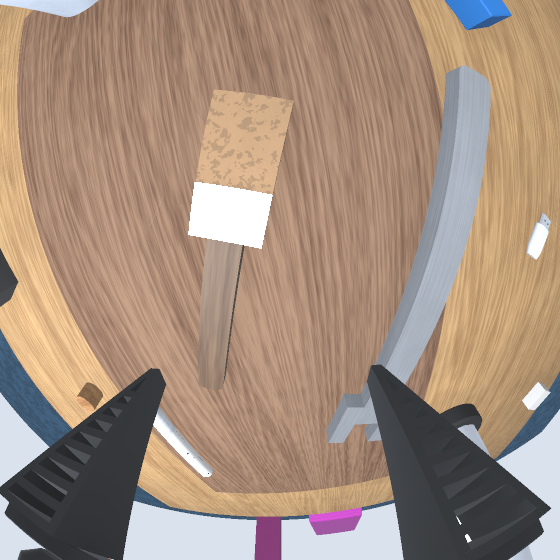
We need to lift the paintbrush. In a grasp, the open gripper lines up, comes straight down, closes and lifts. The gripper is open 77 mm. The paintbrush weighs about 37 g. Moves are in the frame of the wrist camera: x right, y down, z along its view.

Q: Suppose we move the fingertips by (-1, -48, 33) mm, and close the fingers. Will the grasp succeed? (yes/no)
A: no
